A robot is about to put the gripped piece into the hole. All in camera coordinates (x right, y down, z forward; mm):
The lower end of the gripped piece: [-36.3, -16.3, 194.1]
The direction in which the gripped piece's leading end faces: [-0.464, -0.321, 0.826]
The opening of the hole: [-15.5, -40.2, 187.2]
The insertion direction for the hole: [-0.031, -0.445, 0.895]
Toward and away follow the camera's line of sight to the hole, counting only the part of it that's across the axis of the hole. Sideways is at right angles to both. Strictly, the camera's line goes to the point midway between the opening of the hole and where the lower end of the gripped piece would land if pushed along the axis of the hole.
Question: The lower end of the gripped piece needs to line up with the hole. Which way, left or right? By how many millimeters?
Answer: 11.9 mm right
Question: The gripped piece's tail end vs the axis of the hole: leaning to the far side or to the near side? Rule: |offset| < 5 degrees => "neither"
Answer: near side
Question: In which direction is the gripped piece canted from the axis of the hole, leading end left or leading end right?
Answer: left
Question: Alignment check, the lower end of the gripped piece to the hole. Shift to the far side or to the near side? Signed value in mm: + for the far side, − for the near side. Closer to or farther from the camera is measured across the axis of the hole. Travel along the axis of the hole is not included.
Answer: -29.9
